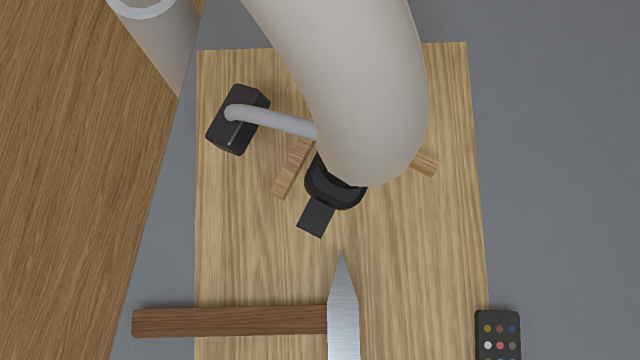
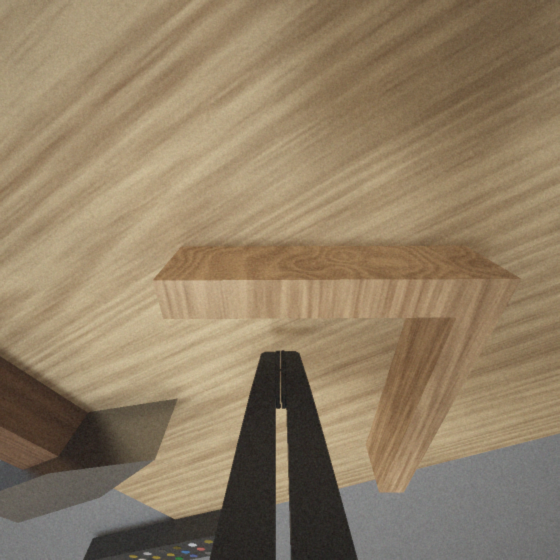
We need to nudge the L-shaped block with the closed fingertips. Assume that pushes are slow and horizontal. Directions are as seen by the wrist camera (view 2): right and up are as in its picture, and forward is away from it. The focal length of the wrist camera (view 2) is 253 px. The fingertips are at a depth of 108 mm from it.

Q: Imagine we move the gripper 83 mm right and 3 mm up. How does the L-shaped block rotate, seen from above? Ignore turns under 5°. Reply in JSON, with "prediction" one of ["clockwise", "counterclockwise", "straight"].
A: {"prediction": "straight"}

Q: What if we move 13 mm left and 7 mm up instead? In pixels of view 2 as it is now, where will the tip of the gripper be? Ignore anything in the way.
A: (250, 340)

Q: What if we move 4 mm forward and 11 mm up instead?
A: (280, 330)
